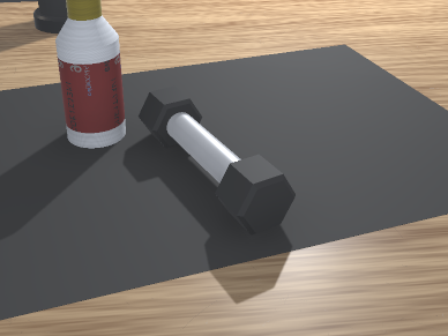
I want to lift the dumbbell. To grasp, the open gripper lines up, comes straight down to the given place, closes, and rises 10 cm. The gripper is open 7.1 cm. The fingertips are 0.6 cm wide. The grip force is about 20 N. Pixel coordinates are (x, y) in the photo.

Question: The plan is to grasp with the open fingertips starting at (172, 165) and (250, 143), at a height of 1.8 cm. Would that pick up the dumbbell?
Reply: Yes.
